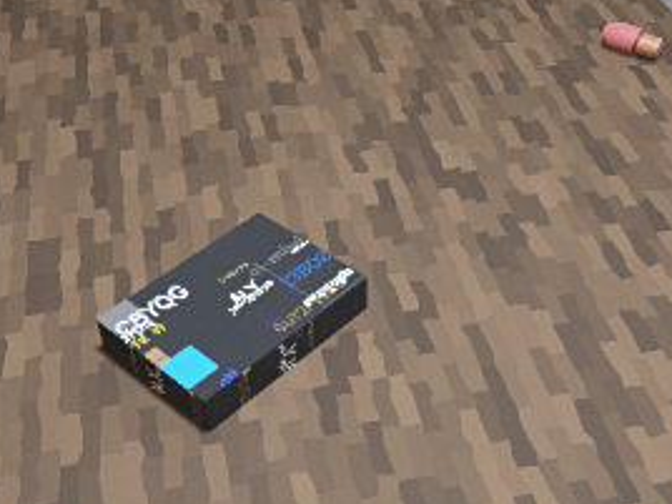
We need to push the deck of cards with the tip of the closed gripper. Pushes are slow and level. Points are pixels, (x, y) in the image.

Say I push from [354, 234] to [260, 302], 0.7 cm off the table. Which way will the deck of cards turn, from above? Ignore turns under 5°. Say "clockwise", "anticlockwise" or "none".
none
